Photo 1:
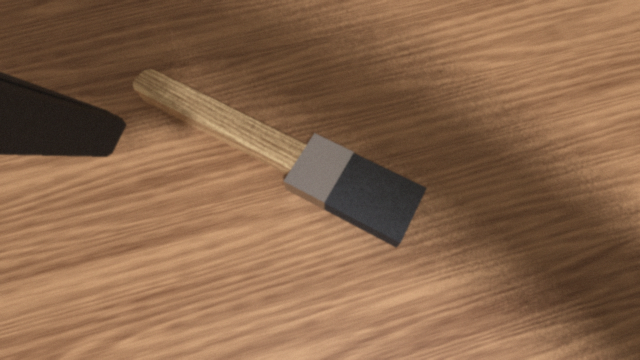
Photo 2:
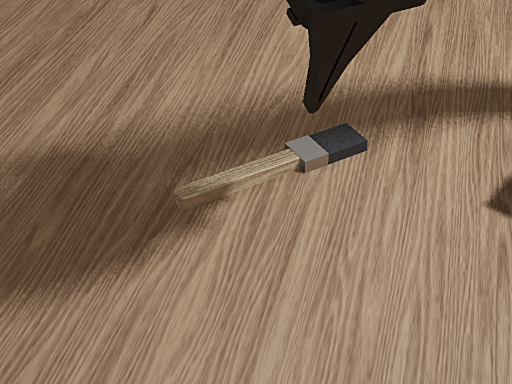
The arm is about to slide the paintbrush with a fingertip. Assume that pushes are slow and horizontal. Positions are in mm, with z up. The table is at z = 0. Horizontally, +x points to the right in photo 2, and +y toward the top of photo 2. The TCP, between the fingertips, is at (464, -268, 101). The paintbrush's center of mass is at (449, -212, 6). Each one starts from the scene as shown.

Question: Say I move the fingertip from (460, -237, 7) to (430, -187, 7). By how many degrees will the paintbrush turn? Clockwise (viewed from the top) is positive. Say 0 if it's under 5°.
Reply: 22

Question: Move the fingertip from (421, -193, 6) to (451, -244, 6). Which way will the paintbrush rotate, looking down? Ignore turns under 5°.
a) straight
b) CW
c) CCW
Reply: c

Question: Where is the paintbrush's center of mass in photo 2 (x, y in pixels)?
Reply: (285, 161)
